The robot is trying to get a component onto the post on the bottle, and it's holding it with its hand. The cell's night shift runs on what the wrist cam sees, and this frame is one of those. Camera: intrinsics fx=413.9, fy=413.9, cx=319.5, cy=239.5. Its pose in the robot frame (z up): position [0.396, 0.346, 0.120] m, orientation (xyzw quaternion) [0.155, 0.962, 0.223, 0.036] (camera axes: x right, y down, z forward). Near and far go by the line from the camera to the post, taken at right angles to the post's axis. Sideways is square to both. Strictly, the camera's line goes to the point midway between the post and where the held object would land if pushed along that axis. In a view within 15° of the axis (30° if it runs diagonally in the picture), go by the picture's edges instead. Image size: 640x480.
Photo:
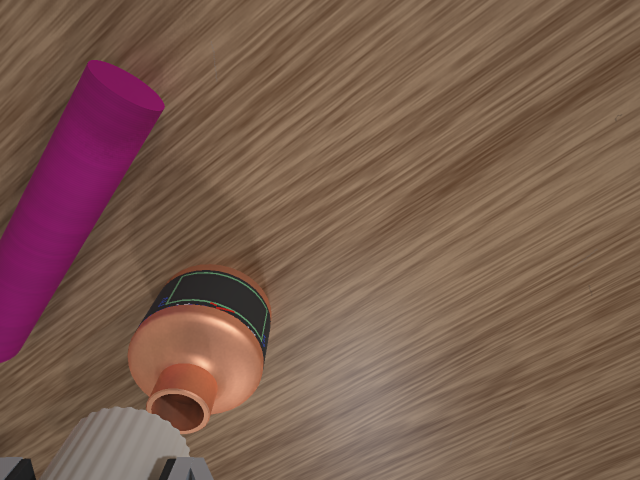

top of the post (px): (177, 412)
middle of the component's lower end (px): (131, 451)
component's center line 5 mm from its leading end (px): (119, 475)
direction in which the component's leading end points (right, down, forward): [0.00, -0.38, 0.92]
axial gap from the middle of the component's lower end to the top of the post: 22.4 mm
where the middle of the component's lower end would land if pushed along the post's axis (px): (168, 369)
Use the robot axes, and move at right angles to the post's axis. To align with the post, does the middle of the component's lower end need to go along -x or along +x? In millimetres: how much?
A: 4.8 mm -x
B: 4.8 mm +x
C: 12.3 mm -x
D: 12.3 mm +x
B
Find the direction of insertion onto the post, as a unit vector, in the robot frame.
[0.00, 0.00, -1.00]
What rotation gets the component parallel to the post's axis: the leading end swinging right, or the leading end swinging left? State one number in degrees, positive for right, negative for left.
-1
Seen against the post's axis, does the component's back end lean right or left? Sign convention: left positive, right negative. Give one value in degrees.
1
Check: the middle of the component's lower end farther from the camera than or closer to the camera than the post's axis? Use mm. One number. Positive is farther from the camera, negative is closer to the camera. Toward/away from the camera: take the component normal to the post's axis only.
-13.7
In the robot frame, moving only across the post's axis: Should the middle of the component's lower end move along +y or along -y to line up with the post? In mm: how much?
14.2 mm +y
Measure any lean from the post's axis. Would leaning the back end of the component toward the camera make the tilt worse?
Yes
